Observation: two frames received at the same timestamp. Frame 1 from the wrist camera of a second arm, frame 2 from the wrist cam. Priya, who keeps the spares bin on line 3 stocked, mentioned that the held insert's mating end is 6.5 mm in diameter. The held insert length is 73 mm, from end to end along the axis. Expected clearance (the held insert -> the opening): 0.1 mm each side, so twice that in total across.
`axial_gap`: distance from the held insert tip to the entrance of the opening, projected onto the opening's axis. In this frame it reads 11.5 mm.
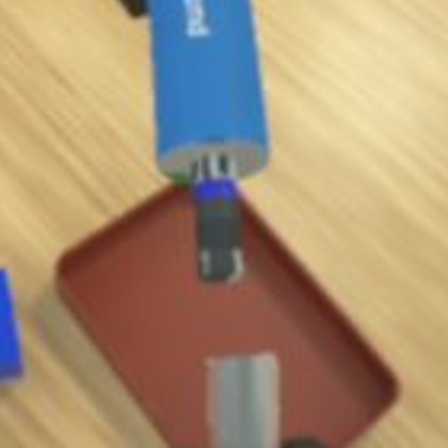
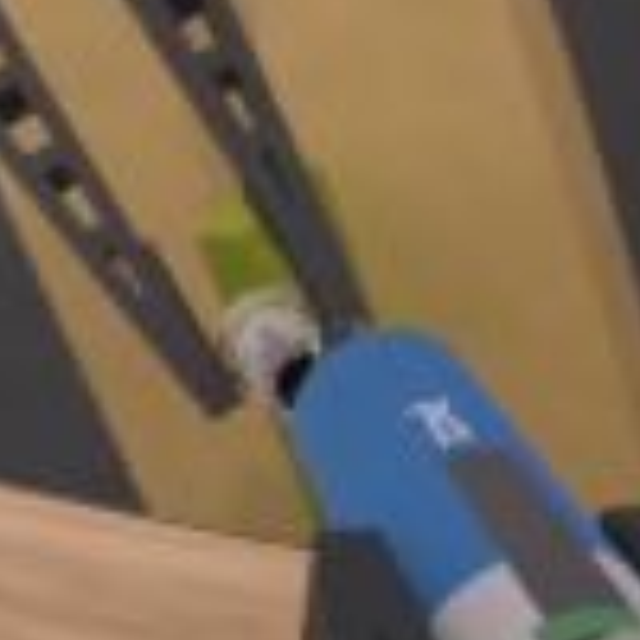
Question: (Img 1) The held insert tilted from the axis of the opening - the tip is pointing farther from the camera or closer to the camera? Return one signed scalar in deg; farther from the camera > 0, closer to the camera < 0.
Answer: -9

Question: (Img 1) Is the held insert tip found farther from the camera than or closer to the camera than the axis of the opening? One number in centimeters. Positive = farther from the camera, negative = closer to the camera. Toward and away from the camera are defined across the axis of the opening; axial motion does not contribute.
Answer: -0.6

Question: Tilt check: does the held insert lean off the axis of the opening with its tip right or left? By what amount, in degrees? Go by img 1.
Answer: 1° left

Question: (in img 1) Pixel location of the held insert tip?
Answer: [219, 277]

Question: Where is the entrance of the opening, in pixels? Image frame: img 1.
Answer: [242, 356]

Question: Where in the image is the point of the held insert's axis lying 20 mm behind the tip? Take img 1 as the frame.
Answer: [212, 149]

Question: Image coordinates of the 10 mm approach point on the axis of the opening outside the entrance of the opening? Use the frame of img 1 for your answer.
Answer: [238, 289]

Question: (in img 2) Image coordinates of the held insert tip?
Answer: [341, 347]

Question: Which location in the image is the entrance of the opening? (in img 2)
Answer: [306, 382]

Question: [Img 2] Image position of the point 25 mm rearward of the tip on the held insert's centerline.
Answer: [403, 446]

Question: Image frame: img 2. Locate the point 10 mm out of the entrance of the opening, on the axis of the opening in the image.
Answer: [323, 403]

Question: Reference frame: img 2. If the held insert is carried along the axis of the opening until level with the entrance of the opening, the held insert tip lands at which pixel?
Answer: [319, 326]

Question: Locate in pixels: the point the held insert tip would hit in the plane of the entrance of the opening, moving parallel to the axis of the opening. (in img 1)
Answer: [223, 358]

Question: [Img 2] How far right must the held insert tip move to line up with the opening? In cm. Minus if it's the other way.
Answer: -0.1
